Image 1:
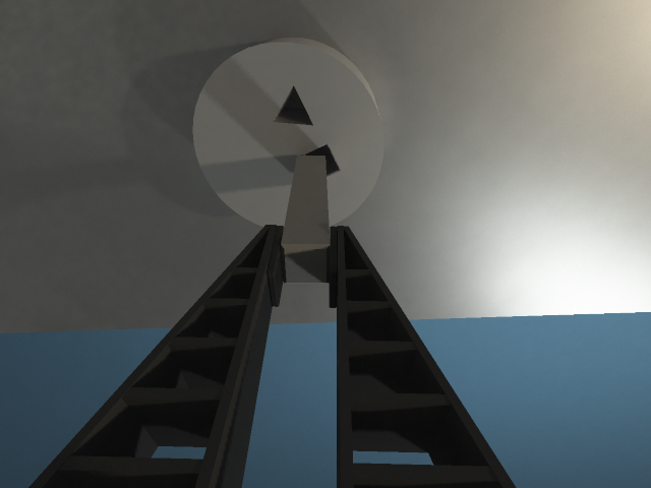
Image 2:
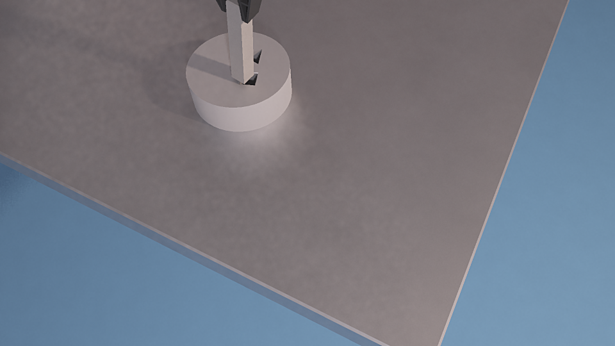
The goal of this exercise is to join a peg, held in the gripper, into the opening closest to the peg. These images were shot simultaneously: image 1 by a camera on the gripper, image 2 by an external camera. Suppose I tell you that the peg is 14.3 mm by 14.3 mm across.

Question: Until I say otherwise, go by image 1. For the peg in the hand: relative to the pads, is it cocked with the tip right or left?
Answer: Left
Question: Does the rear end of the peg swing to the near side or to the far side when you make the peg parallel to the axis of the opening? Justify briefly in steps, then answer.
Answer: If it were straight, the peg would be seen about 22° from end-on
It's seen about 19° from end-on
Its rear end leans 22 - 19 = 3° to the near side, so its tip points to the far side
Answer: Far side
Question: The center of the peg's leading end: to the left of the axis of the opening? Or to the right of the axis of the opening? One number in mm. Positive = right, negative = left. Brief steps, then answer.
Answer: Tip at (311, 168), opening at (320, 163)
Gap along the axis ≈ 1.8 mm
Pushed straight in, it lands at (311, 167)
Its miss has a component of 7.1 px left
Scale that way ≈ 1.94 px/mm
Offset = 7.1 / 1.94 = 3.7 mm
Answer: -3.7
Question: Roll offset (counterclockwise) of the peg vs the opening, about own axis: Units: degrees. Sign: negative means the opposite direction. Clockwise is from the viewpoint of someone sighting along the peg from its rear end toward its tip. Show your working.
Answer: Across its tip, its midline runs from (299, 168) to (323, 168)
Matched to the opening, that would run from (301, 173) to (322, 163)
So it's rolled about 26° clockwise
Answer: -26
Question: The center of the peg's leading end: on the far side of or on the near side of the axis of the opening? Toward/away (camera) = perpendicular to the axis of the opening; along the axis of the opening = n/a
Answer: Far side
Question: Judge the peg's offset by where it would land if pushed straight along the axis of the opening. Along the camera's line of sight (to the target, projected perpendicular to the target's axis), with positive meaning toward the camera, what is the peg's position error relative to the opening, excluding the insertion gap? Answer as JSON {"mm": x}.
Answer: {"mm": -3.2}
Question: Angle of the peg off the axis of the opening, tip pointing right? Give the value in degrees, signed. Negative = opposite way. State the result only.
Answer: -4
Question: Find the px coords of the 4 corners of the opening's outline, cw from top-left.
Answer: (300, 156), (326, 144), (338, 170), (313, 181)
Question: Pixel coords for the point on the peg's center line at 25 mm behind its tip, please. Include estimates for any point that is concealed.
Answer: (310, 187)
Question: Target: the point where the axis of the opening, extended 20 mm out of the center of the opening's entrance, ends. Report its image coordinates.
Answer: (316, 178)
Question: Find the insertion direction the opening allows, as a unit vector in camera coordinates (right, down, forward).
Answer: [0.06, -0.56, 0.83]
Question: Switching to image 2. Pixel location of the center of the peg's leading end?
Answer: (242, 76)
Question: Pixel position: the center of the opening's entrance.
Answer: (248, 78)
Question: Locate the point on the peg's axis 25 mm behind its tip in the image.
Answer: (241, 56)
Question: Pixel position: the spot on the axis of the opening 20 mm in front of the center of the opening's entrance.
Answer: (245, 62)
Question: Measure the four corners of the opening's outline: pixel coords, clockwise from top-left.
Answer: (242, 71), (257, 73), (254, 84), (238, 83)
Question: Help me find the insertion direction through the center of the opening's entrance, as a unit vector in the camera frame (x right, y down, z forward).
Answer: [0.02, 0.54, 0.84]
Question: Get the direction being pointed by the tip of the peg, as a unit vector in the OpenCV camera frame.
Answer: [-0.07, 0.53, 0.84]
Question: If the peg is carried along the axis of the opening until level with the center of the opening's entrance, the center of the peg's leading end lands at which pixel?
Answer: (243, 77)
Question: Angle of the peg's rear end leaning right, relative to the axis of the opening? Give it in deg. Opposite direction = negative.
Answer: 5
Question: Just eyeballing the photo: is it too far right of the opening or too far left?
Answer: It's too far left.
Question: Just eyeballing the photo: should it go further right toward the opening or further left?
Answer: It should go further right.
